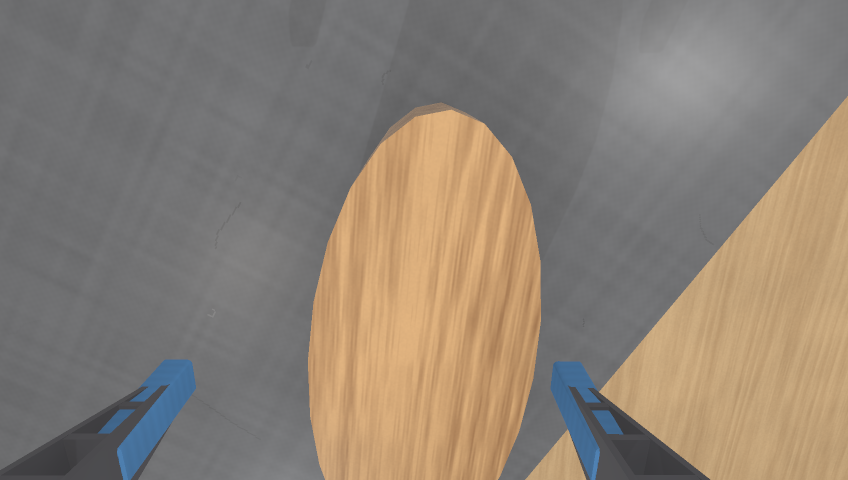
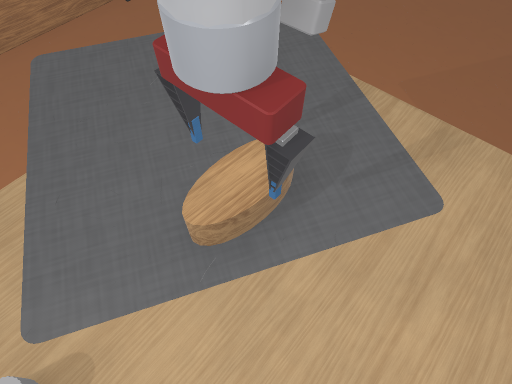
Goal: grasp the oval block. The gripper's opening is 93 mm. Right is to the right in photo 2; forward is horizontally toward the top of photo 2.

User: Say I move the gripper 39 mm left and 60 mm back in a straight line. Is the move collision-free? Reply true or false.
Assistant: true
